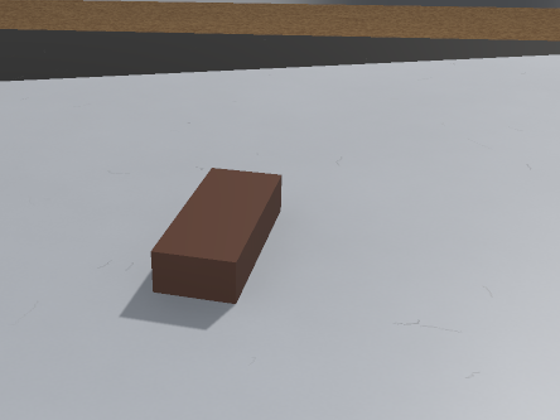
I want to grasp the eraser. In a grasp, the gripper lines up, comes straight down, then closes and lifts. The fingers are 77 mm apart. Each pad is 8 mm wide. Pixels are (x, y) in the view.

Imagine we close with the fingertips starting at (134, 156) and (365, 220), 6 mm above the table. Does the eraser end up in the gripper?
No
